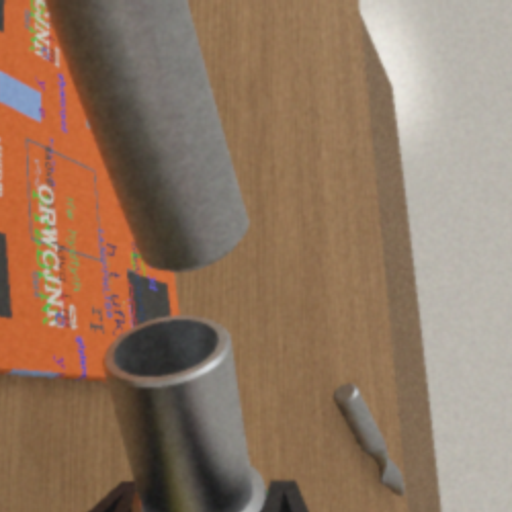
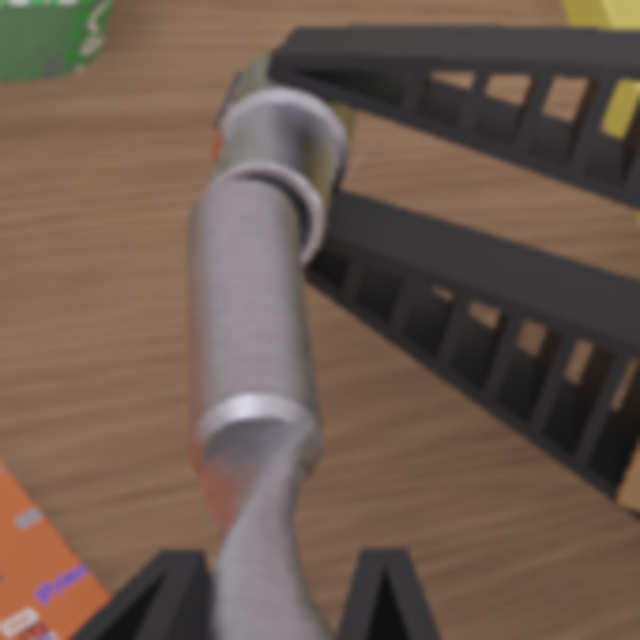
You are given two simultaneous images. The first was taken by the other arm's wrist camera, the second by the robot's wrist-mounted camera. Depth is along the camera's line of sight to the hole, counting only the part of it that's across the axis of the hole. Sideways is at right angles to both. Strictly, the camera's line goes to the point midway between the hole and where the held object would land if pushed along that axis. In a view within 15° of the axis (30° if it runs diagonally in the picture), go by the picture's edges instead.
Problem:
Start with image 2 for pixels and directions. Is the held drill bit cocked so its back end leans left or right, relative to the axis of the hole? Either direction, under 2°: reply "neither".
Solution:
Right
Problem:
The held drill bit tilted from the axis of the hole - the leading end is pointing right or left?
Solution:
Left
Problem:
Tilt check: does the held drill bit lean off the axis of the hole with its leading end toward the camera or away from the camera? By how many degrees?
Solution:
7° toward
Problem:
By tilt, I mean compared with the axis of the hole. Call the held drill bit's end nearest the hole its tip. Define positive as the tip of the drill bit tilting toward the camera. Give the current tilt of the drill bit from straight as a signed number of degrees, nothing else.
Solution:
7
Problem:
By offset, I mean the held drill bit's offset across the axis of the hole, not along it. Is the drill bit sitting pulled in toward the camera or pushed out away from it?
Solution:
Pulled in toward the camera, 4.8 mm.
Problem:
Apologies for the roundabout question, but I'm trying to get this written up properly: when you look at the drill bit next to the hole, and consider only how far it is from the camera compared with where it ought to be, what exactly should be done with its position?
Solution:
Move it farther from the camera
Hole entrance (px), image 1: (165, 346)
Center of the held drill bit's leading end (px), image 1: (196, 244)
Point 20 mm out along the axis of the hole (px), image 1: (136, 178)
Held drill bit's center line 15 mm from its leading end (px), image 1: (154, 121)
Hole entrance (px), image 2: (260, 224)
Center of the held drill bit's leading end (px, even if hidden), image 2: (241, 221)
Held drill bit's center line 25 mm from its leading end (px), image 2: (250, 367)
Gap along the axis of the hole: 11.4 mm
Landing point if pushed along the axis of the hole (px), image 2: (254, 182)
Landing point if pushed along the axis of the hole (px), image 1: (210, 335)
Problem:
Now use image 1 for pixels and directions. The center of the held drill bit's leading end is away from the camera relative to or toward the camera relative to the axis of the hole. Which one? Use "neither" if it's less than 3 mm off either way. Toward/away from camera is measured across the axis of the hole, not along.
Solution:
neither
